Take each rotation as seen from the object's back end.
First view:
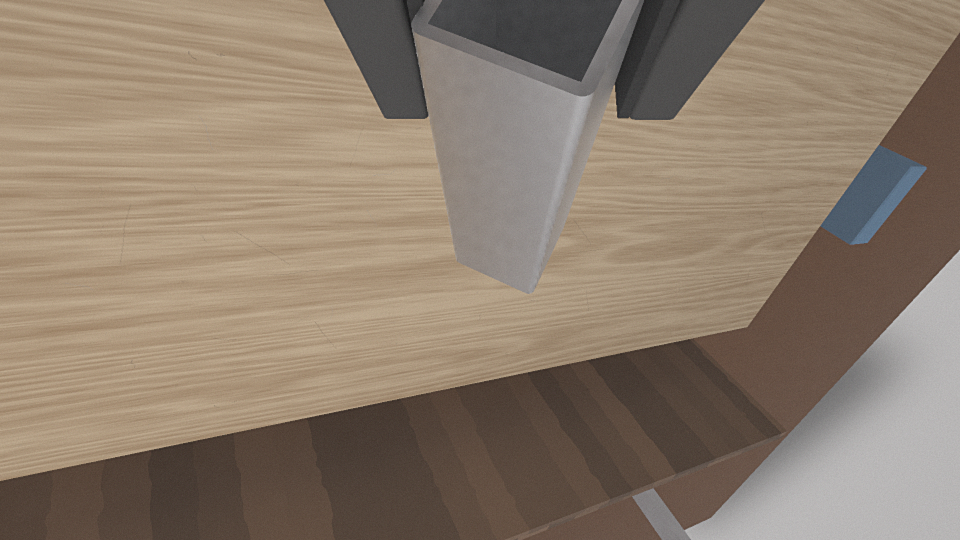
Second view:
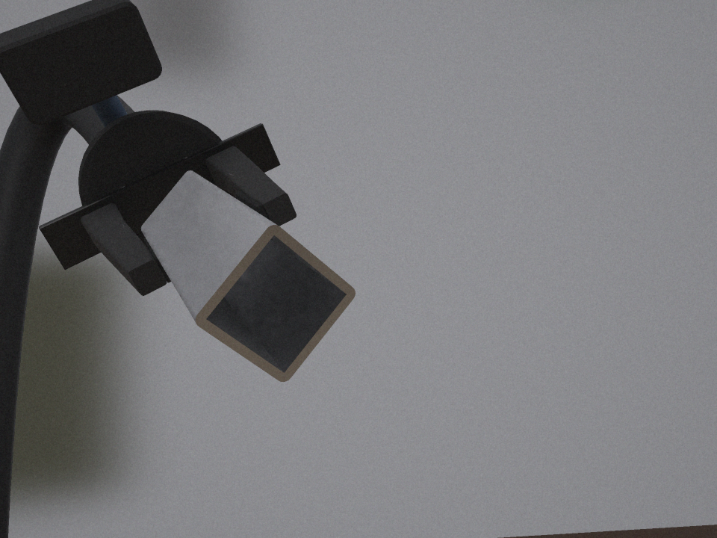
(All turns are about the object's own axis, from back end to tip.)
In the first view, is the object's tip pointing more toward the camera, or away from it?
away
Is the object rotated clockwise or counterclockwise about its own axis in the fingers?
clockwise
